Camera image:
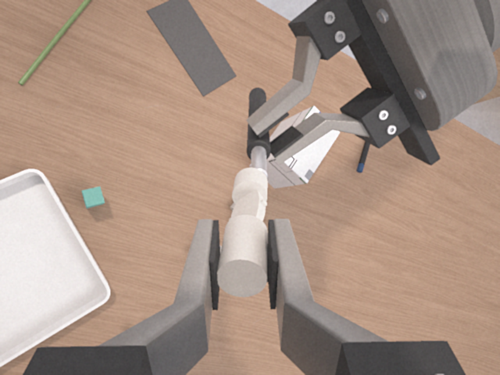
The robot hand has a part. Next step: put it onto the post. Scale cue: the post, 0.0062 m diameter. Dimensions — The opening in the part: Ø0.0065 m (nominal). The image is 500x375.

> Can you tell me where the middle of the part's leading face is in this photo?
(251, 181)
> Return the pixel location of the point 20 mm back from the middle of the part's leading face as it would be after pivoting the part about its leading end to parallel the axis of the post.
(250, 213)
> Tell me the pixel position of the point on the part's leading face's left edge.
(234, 181)
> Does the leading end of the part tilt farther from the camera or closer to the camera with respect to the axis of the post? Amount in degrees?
0°
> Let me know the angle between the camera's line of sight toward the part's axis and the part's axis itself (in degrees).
29
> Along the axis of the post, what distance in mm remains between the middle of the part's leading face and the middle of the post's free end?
5.9 mm
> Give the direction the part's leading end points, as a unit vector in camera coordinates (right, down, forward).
[0.05, -0.50, 0.87]
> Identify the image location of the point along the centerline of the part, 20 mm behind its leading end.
(248, 213)
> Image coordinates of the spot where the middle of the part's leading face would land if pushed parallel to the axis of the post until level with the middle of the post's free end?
(251, 174)
